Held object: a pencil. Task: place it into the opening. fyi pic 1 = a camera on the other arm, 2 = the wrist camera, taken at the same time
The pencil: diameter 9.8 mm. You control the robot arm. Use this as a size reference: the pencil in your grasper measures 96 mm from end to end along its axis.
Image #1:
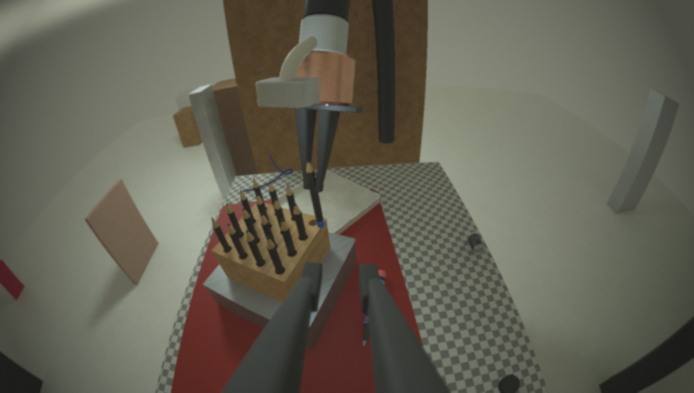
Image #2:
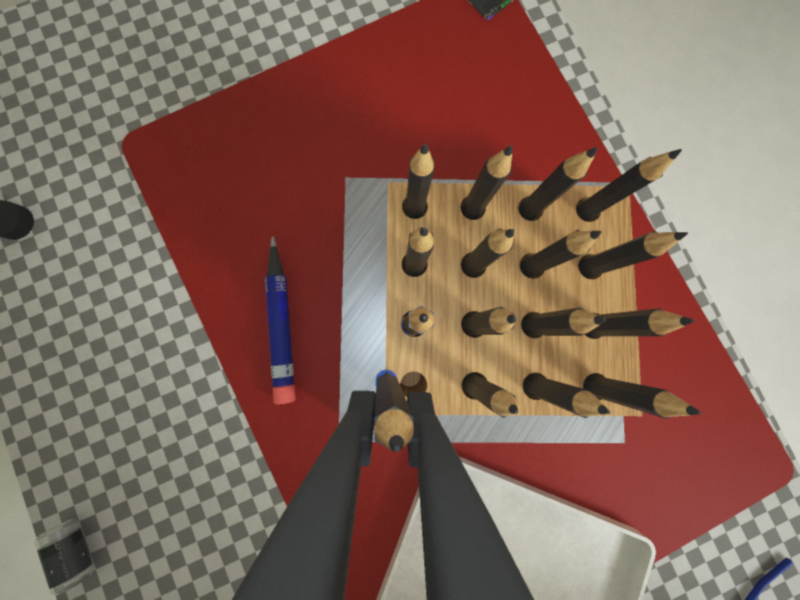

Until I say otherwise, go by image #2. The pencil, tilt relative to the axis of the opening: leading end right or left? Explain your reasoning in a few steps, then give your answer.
Leading end at (386, 380)
50 mm back along its center line: (389, 401)
If it were straight, that would be at (383, 400)
The difference has a component of 6.5 px right
At about 3.24 px/mm, that's 6.5 / 3.24 = 2.0 mm
Its rear end leans asin(2.0 / 50) = 2° that way, so its leading end points left
Answer: left

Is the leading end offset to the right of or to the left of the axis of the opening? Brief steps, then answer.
Leading end at (386, 380), opening at (413, 385)
Gap along the axis ≈ 0.3 mm
Pushed straight in, it lands at (386, 380)
Its miss has a component of 27.4 px left
Scale that way ≈ 2.22 px/mm
Offset = 27.4 / 2.22 = 12.3 mm
Answer: left

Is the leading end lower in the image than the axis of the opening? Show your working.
Leading end at (386, 380), opening at (413, 385)
Gap along the axis ≈ 0.3 mm
Pushed straight in, it lands at (386, 380)
Its miss has a component of 5.0 px toward the top of the picture
Scale that way ≈ 2.26 px/mm
Offset = 5.0 / 2.26 = 2.2 mm
Answer: no
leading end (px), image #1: (321, 225)
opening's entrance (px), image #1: (313, 222)
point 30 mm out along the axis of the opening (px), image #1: (310, 204)
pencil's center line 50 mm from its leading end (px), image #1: (314, 194)
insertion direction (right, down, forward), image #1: [0.05, 0.79, 0.61]
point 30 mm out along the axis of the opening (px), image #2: (418, 396)
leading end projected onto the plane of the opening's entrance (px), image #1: (321, 226)

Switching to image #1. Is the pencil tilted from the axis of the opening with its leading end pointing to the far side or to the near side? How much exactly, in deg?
near side, 1°

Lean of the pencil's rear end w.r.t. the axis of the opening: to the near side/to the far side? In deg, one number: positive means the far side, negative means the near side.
1

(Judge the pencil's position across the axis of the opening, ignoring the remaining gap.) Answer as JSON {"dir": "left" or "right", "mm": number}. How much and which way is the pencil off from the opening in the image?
{"dir": "right", "mm": 9.1}
